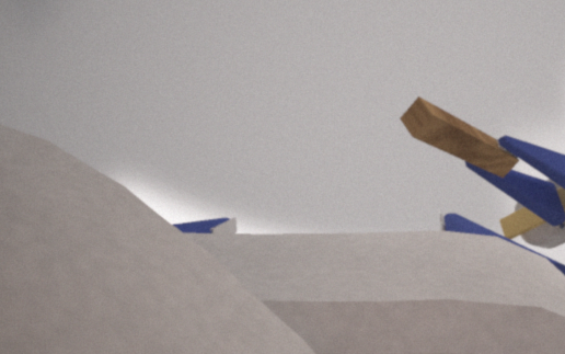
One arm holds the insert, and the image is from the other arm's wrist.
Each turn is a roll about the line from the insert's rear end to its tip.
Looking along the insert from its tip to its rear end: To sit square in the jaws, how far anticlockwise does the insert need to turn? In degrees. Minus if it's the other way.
-19
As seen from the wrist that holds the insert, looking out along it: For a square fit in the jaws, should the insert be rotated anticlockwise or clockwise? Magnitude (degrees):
19° anticlockwise
